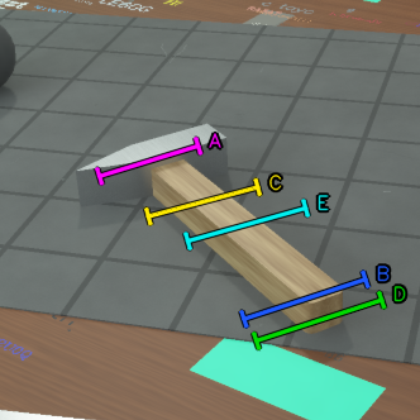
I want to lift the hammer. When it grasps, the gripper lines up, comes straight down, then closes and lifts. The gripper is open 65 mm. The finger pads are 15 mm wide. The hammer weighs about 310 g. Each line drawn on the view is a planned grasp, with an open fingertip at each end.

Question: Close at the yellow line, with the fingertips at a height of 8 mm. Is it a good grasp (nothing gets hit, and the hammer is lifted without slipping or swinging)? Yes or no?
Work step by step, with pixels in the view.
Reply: Open fingertips: [148, 216] and [257, 187]
Way in: clear.
The fingers overlap it by 9 mm from their tips.
Width at the pads: 22 mm
Once gripped, the pads press on it head-on.
Weight: about 310 g
Center of mass: [170, 170], 37 mm horizontally from the middle of where it's gripped
The pads can hold that.
Answer: Yes
